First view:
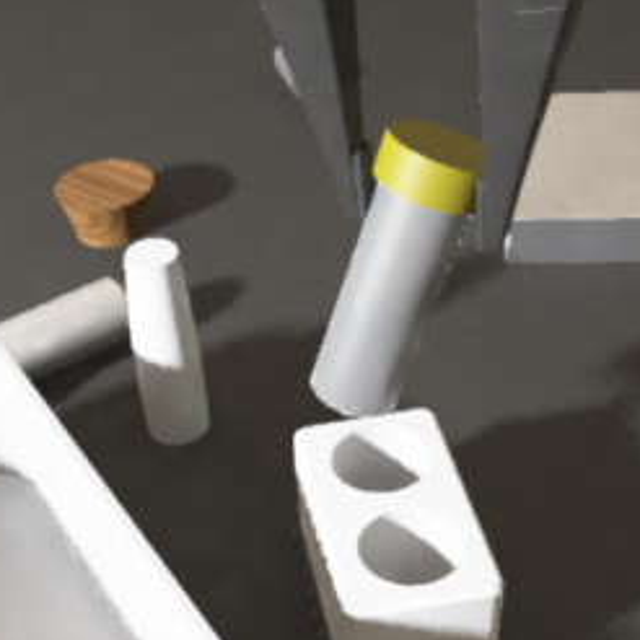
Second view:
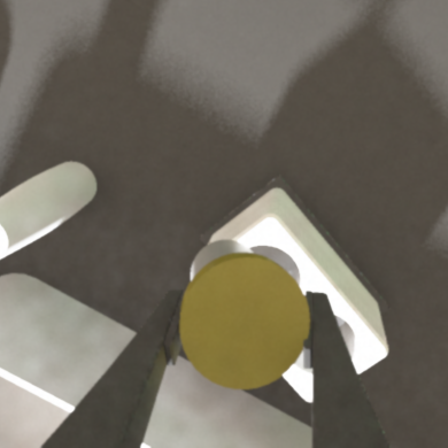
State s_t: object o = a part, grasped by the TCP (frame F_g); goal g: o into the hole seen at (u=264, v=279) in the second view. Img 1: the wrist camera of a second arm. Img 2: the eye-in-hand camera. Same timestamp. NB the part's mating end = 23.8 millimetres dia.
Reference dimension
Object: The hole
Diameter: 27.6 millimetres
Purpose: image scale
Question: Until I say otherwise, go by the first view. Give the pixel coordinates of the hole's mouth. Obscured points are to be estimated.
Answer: (380, 459)

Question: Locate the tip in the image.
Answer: (351, 395)

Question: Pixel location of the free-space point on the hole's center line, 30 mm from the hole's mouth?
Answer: (380, 370)

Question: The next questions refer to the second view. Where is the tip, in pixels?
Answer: (225, 273)

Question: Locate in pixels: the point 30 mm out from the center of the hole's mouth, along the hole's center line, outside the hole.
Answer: (255, 321)

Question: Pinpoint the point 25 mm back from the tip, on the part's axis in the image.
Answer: (230, 286)

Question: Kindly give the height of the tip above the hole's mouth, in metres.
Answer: 0.0121

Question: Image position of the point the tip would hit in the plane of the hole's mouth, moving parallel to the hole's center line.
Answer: (230, 259)

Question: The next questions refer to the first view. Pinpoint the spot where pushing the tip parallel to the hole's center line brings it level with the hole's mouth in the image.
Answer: (352, 429)

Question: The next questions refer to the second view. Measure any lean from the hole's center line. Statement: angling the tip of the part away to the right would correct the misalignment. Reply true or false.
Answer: true

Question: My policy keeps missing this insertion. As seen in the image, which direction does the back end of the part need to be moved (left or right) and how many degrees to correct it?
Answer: Left, 8.2 degrees

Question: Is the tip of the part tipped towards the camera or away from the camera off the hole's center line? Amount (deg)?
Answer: 19.3° away

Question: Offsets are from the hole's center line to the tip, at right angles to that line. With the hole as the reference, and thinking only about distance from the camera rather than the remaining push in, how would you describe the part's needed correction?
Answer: Further from the camera

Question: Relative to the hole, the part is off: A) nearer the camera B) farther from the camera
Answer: A
